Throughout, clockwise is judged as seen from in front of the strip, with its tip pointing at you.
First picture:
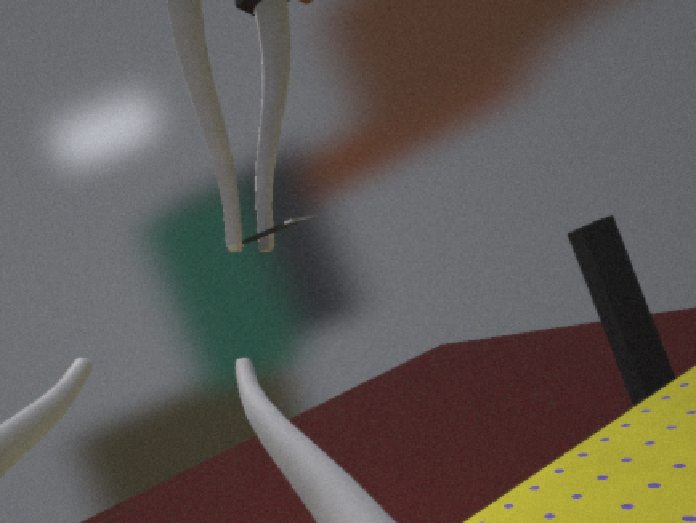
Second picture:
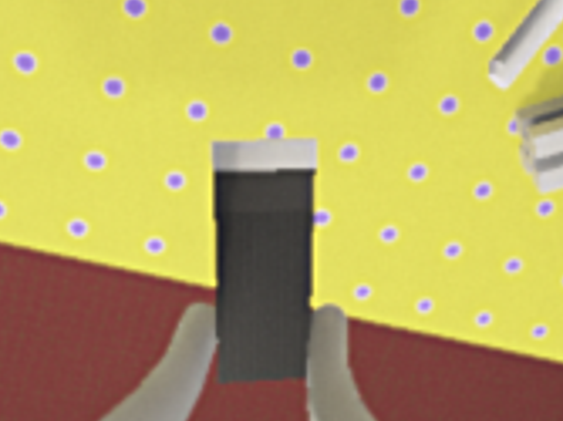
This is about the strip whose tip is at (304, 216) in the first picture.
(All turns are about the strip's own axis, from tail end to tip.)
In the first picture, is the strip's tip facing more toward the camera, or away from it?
Toward
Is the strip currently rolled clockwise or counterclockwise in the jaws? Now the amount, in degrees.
Counterclockwise, 10°
